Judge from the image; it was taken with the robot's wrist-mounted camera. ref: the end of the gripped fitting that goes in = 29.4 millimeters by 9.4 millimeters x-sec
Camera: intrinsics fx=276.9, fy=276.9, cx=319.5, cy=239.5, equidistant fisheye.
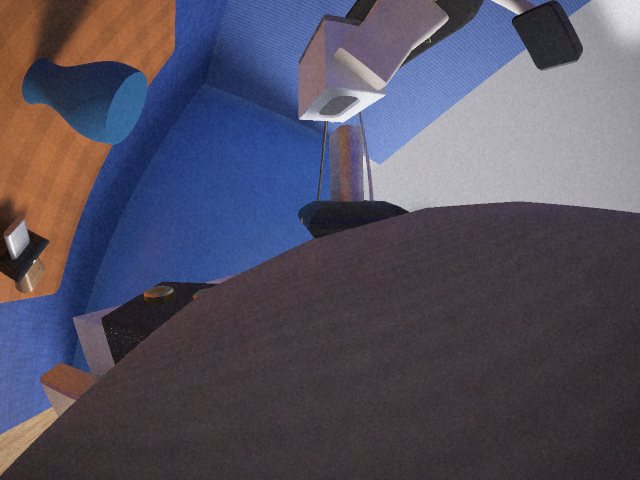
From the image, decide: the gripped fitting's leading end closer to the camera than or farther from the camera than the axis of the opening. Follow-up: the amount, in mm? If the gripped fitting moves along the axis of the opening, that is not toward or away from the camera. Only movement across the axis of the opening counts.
closer, 0.6 mm

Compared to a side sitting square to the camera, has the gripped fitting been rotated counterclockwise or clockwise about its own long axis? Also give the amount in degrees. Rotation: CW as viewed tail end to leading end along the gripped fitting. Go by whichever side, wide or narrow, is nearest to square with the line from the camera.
clockwise, 13 deg

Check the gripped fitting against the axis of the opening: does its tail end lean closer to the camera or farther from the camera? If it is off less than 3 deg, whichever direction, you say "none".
none

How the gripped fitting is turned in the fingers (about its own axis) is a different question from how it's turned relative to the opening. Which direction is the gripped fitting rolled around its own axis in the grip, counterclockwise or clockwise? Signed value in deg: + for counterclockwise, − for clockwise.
-8

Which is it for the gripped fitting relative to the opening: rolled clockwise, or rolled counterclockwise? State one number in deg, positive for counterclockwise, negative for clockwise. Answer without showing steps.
9

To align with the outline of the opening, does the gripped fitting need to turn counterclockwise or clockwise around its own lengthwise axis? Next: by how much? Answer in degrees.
clockwise, 9 deg

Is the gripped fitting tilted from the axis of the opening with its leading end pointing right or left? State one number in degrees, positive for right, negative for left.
-1

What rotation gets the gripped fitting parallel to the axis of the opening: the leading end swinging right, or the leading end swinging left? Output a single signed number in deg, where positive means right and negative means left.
1

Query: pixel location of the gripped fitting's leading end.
[343, 132]

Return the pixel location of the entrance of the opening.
[336, 108]

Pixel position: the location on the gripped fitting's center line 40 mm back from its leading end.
[346, 226]

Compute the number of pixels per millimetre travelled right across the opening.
2.3

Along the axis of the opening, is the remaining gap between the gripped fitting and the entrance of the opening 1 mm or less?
no

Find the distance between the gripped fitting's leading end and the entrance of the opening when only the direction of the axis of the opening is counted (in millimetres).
11.3 mm

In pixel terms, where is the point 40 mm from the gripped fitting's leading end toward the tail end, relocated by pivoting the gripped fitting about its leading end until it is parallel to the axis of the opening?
[345, 226]

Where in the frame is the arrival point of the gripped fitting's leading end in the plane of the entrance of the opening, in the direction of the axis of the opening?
[343, 107]

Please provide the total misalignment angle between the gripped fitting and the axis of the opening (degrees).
1 deg
